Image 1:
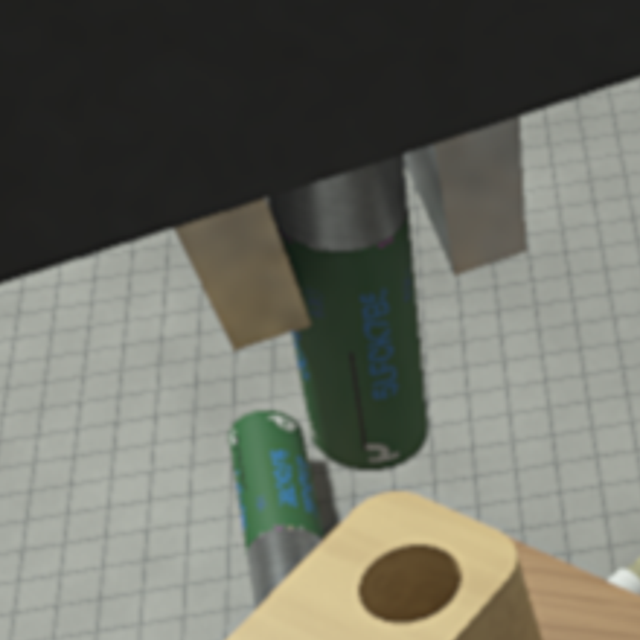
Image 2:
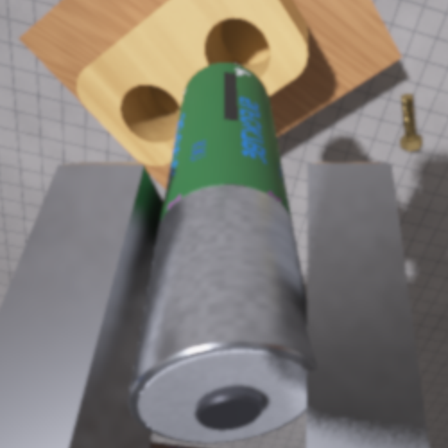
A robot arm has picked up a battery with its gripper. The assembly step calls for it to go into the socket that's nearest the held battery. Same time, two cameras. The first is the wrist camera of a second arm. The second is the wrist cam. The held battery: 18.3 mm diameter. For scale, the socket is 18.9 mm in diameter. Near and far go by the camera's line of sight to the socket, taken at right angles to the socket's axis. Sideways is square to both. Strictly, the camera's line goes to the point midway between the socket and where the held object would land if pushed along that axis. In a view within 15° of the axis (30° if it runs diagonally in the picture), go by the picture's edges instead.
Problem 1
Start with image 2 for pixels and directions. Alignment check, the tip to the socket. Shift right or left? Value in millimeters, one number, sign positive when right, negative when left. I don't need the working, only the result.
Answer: -3.9
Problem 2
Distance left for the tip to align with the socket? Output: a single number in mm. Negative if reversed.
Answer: 3.9
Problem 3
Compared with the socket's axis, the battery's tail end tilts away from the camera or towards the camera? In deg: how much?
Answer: 1 degree away
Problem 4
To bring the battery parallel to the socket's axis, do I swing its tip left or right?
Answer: right
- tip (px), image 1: (370, 429)
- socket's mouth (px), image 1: (410, 583)
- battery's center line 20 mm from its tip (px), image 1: (356, 331)
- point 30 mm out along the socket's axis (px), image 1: (361, 460)
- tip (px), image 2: (227, 103)
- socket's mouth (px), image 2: (237, 52)
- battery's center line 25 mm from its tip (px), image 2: (227, 169)
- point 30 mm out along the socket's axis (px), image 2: (218, 82)
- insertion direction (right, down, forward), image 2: [-0.02, -0.51, 0.86]
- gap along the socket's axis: 37.3 mm
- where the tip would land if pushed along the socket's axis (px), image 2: (248, 61)
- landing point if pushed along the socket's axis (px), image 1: (430, 586)
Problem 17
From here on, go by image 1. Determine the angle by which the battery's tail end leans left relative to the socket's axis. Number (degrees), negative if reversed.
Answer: -9
